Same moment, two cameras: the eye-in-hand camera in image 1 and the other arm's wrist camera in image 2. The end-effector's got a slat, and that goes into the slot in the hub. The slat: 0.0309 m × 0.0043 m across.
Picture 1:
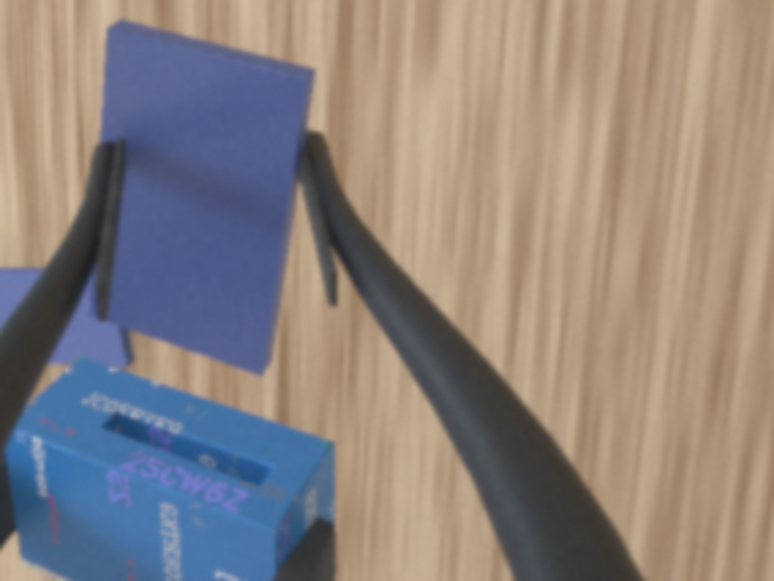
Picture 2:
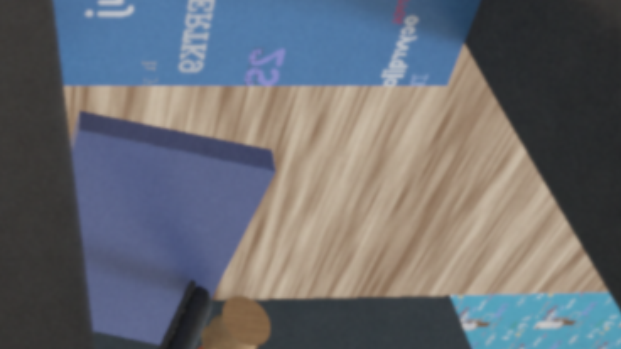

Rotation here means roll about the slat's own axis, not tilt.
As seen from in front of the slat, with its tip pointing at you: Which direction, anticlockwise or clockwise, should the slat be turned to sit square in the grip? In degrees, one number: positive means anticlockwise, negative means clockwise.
-25
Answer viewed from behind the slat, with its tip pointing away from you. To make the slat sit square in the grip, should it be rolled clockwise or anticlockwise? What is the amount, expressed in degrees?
Anticlockwise, 25°
